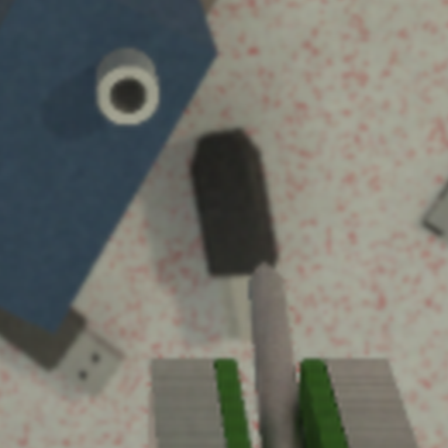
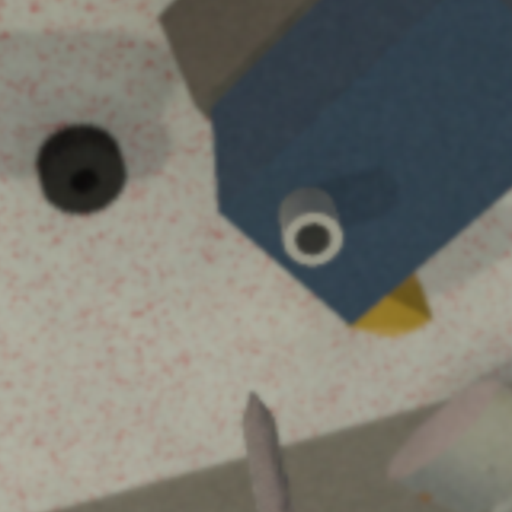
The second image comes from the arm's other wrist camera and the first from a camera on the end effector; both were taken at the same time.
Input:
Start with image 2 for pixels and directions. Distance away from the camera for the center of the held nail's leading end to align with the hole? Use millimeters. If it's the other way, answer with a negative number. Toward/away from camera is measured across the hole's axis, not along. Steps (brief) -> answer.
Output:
Image 2: tip at (252, 392), hole at (312, 239)
Image 1: tip at (263, 264), hole at (128, 95)
Let g be the gap along the axis, d the offset away from image 2's camera, and s the offset to the right in image 2
s ≈ -11.6 mm
In image 2 it looks 17.0 mm out along the axis: 0.45 g + 0.89 d + 0.05 s = 17.0
In image 1 it looks 21.2 mm out along the axis: 0.31 g - 0.9 d + 0.31 s = 21.2
Solving: g = 55.6 mm, d = -8.4 mm
So: +8.4
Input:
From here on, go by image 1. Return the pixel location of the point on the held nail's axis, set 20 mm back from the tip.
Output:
(271, 337)
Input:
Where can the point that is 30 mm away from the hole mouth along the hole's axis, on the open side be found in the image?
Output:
(135, 163)
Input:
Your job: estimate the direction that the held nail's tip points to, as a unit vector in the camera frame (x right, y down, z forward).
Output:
[0.08, -0.26, 0.96]
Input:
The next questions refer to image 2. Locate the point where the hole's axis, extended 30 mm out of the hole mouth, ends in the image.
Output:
(332, 331)
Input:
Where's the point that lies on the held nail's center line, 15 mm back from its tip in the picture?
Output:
(267, 469)
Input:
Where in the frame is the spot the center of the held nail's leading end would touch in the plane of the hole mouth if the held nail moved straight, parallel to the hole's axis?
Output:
(234, 203)
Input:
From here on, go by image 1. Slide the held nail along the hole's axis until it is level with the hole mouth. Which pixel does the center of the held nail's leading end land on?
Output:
(219, 112)
